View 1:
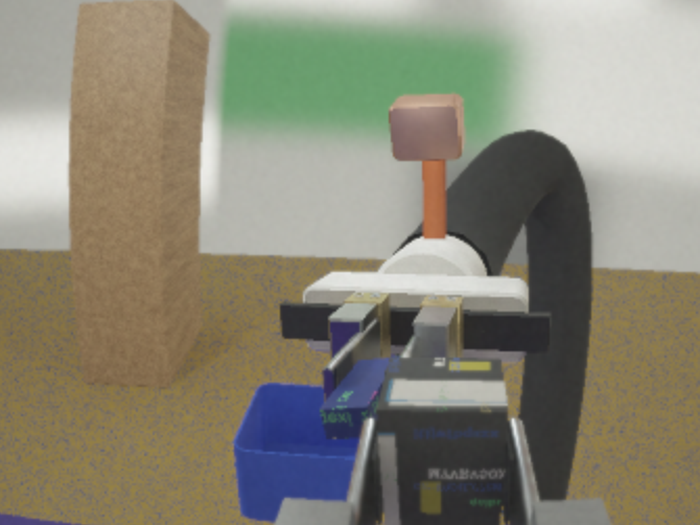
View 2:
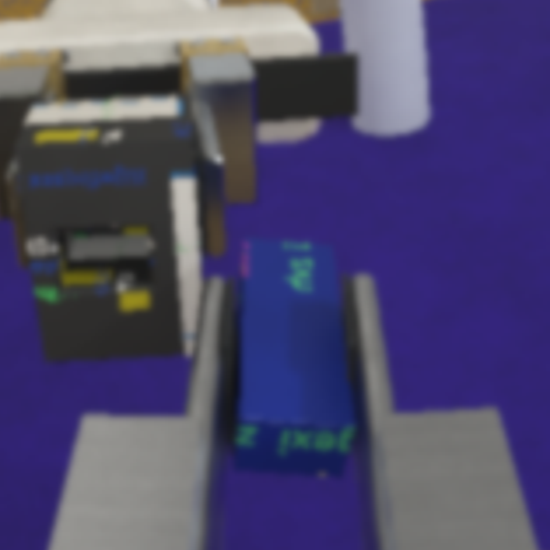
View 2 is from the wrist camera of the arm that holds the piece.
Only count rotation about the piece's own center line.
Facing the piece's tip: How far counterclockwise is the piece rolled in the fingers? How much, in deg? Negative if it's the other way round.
8

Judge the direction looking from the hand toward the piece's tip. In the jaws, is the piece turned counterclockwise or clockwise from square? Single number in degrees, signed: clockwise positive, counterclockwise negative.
8

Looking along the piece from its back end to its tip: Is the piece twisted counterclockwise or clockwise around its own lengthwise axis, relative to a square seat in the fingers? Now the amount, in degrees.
8° clockwise
